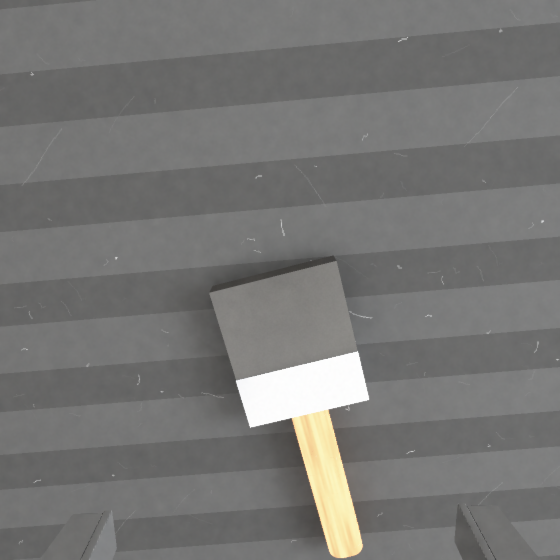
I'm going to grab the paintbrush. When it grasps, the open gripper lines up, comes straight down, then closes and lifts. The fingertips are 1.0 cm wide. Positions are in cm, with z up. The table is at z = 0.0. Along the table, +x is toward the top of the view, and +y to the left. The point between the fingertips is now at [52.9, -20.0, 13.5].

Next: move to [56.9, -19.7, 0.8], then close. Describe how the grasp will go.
The fingers miss it, and close on air.

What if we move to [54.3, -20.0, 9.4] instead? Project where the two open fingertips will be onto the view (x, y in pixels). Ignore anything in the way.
[156, 381] and [410, 376]

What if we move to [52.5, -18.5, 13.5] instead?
[48, 542] and [385, 535]
